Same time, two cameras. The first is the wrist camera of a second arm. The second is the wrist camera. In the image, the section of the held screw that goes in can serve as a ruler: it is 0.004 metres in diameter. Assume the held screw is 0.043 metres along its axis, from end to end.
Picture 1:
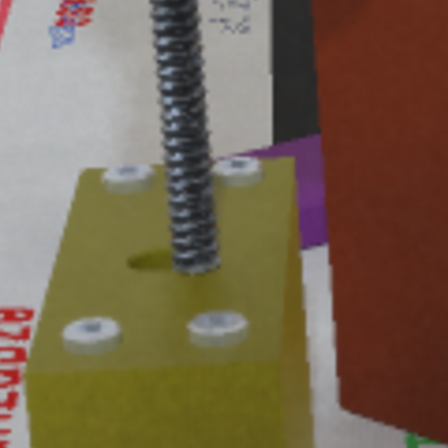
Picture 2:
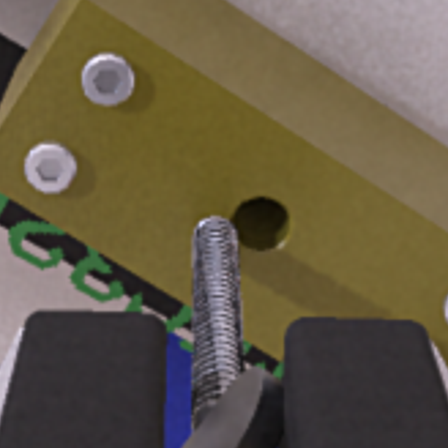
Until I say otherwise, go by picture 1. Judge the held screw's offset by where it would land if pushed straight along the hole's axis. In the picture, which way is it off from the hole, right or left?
right

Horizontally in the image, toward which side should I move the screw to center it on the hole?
The left.

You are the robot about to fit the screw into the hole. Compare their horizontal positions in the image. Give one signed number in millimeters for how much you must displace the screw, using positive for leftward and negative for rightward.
+2.8 mm

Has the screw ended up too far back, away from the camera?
No

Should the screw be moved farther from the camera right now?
Yes
